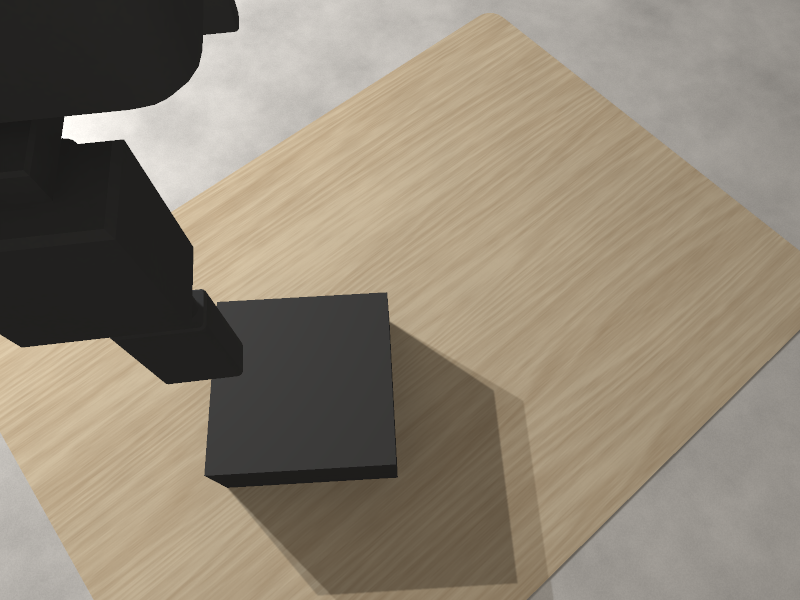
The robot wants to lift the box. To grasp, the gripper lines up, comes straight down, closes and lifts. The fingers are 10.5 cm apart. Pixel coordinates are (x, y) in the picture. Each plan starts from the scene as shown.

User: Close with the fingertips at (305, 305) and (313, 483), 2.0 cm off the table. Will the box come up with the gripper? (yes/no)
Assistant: yes

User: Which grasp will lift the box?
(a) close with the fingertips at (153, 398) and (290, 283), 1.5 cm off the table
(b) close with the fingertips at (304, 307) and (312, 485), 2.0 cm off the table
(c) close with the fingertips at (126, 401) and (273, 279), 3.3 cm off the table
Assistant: (b)

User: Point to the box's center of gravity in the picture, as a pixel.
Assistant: (307, 389)
